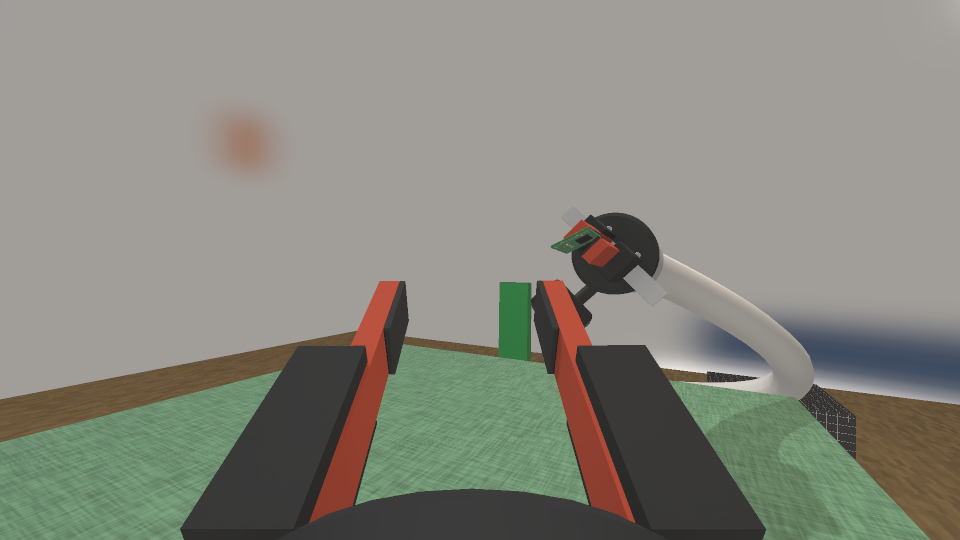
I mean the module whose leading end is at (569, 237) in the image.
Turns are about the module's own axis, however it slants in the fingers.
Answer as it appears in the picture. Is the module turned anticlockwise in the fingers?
No
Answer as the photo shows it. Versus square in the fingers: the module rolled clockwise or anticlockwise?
Clockwise
